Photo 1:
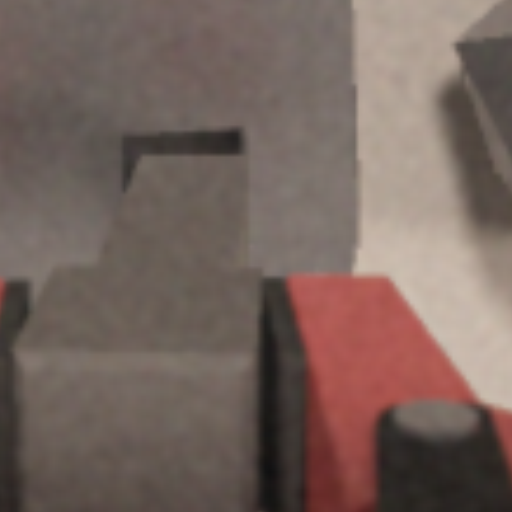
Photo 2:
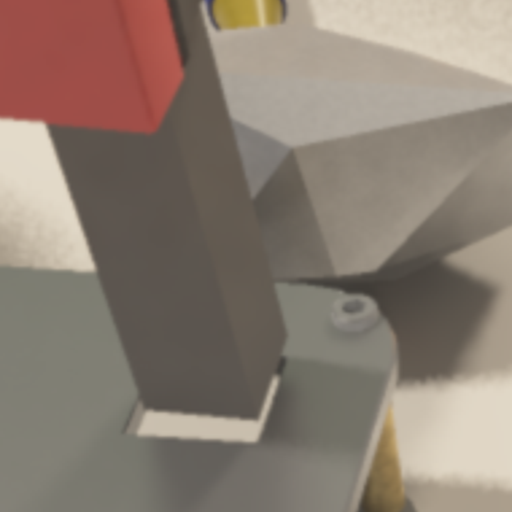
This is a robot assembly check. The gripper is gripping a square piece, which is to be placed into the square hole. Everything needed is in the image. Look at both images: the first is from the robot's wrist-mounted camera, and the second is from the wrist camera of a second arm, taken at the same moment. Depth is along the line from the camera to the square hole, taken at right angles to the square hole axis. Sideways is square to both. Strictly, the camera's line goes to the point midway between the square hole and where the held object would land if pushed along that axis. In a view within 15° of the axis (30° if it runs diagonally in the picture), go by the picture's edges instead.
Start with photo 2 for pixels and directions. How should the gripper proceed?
Swing the square piece's rear end 4 degrees right and 8 degrees away from the camera, pivoting on its tip. Roll it 2 degrees counterclockwise, as seen from its rear end. Move the square piece 0.14 cm left. Then guide it straight in.
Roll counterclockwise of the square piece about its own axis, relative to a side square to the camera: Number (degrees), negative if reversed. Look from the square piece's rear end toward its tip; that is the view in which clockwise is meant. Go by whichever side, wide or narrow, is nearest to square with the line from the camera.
-27
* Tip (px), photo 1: (195, 207)
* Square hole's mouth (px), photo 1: (185, 192)
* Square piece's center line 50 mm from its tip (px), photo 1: (157, 370)
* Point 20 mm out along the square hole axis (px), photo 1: (204, 241)
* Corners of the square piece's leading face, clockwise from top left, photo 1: (141, 154), (249, 155), (249, 260), (142, 258)
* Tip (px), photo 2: (217, 372)
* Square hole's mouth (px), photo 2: (207, 393)
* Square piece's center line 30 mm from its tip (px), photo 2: (152, 161)
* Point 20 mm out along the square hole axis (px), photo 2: (174, 238)
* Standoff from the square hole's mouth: 0.23 cm
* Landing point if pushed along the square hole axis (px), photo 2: (220, 389)
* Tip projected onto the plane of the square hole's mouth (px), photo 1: (193, 202)
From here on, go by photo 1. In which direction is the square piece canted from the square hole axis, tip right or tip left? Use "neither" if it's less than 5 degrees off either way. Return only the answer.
Right
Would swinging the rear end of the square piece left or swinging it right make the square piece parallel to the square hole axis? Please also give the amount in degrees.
Right, 9 degrees
